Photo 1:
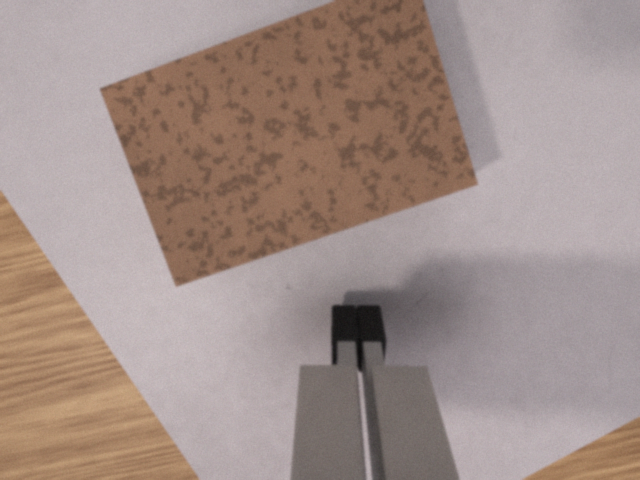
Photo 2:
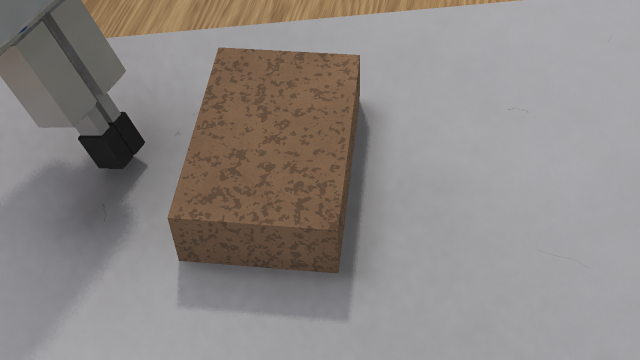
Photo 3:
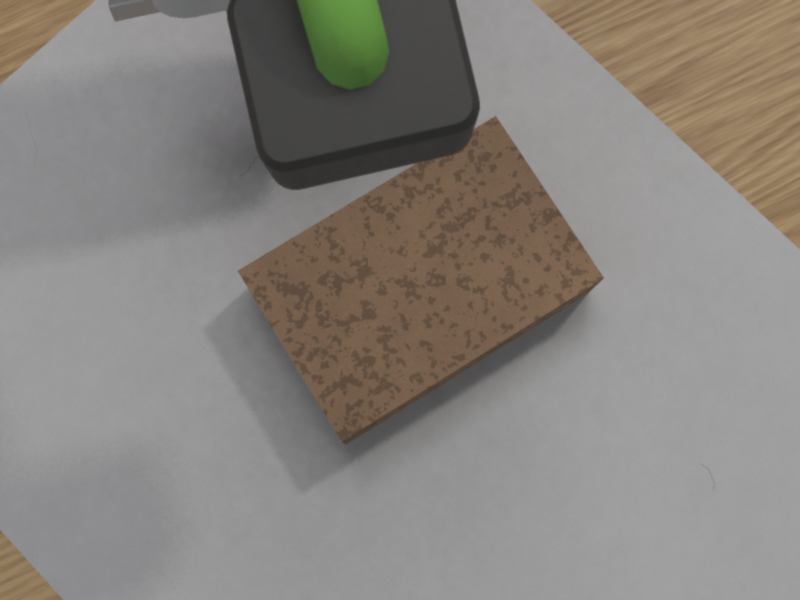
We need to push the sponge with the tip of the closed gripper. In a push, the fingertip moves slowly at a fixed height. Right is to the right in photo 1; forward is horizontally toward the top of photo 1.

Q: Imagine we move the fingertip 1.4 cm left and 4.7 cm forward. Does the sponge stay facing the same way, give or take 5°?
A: Yes.

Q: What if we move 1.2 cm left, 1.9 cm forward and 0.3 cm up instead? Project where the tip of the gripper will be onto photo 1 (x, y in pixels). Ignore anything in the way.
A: [321, 270]

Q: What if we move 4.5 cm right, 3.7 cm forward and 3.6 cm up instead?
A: [539, 226]

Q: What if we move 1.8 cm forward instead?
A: [355, 273]
